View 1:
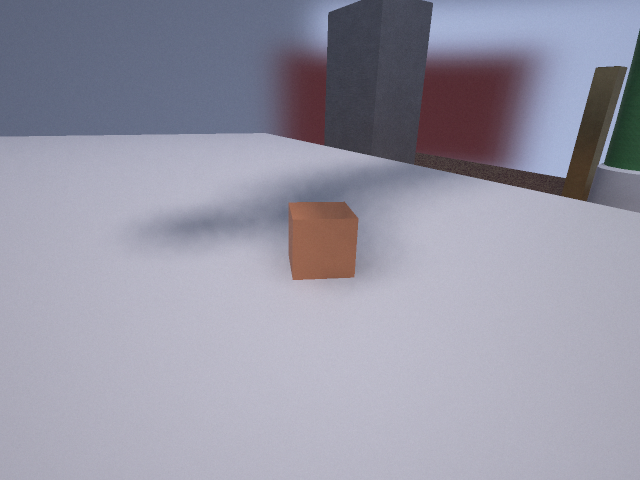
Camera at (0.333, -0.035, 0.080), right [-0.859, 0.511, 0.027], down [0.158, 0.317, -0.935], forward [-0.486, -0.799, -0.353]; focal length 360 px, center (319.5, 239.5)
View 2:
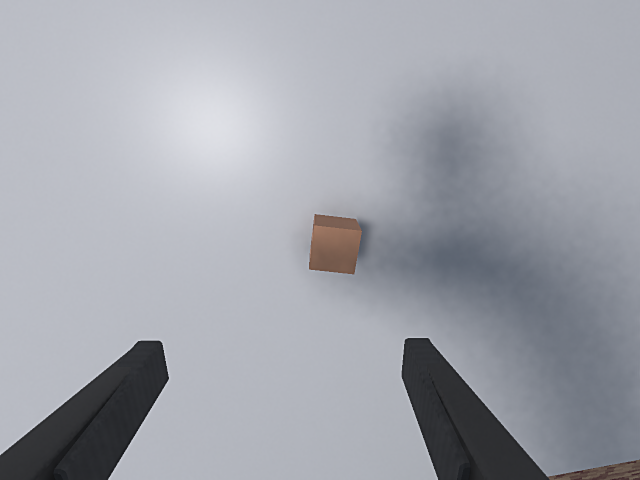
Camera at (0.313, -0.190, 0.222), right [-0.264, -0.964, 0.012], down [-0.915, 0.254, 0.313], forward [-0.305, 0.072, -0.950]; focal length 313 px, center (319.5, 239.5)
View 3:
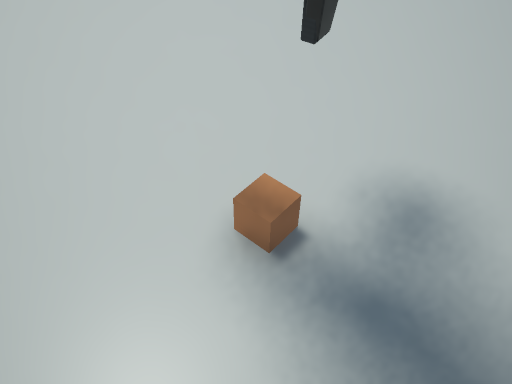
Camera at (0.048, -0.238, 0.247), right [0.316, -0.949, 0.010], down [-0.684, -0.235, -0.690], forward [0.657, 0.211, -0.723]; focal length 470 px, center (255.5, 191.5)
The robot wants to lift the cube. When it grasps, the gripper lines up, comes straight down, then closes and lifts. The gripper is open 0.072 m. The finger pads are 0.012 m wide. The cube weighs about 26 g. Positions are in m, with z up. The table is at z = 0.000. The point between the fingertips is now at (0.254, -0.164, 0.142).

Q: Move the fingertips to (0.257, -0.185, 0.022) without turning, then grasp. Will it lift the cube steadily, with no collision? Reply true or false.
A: true

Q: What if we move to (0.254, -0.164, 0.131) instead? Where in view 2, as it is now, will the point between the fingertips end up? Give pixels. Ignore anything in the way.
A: (288, 335)

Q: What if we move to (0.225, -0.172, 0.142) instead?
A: (334, 422)

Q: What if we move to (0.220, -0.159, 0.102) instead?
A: (304, 360)

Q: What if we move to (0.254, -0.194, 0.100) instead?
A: (363, 276)

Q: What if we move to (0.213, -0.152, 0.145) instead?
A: (287, 468)
